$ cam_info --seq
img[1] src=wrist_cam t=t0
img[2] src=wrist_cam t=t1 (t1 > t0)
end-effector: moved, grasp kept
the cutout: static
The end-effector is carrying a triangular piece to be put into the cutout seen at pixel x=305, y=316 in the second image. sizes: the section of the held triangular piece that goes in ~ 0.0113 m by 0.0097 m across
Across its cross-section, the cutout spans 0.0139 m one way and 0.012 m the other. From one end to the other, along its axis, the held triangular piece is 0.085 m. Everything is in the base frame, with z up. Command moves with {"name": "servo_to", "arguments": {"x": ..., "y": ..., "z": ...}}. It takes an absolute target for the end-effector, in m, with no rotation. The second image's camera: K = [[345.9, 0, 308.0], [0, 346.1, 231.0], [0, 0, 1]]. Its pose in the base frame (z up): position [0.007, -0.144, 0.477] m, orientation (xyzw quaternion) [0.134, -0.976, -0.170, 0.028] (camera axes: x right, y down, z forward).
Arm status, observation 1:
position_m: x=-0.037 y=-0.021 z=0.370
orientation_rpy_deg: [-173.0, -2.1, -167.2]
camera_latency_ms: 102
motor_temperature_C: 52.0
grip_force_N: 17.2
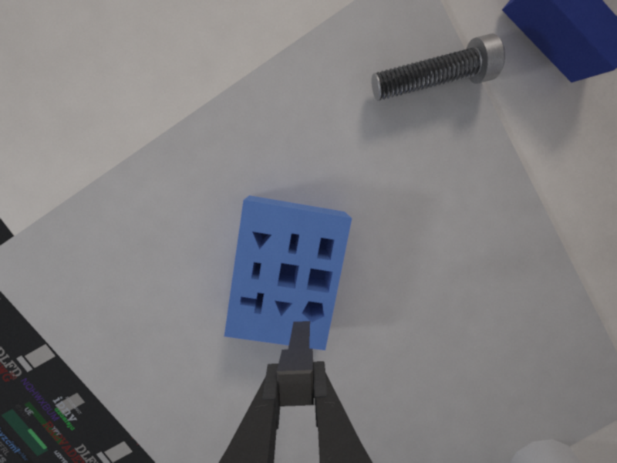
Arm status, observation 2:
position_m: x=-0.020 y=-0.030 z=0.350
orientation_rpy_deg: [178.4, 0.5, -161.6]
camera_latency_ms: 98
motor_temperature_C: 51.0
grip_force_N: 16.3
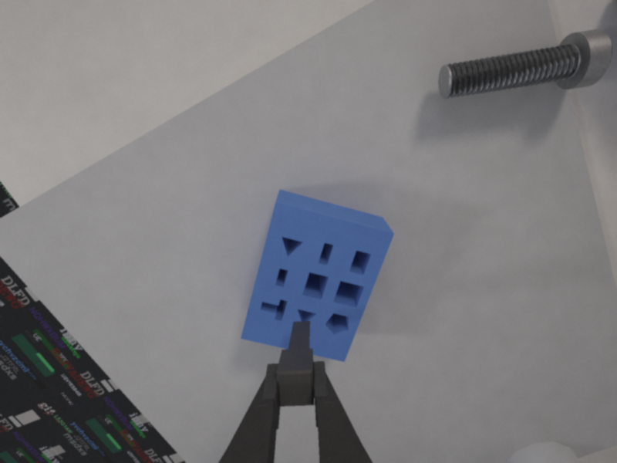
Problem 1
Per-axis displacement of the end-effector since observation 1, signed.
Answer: x=0.017 y=-0.009 z=-0.020

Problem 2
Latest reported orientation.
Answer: [178.4, 0.5, -161.6]

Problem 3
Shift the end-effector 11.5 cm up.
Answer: {"name": "servo_to", "arguments": {"x": -0.020, "y": -0.030, "z": 0.465}}

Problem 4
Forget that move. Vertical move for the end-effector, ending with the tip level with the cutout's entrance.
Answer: {"name": "servo_to", "arguments": {"x": -0.020, "y": -0.030, "z": 0.336}}
